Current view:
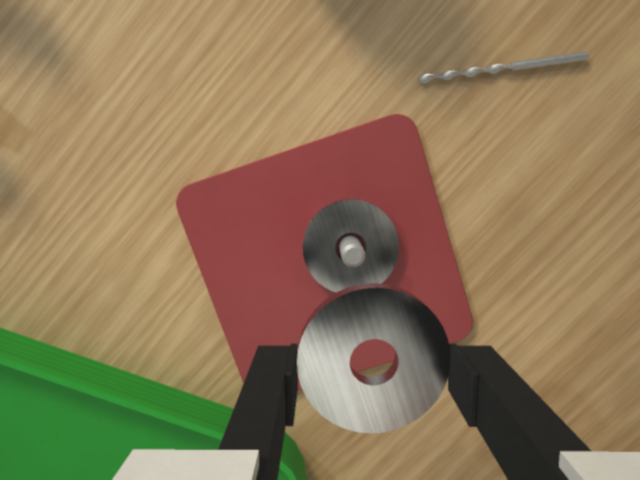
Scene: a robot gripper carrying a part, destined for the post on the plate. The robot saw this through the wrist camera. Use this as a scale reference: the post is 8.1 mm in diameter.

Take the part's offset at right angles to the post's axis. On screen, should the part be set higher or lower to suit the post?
higher

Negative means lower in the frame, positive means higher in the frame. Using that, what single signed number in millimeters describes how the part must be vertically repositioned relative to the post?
+16.1 mm

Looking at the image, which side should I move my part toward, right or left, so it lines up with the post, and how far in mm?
Left, 1.7 mm
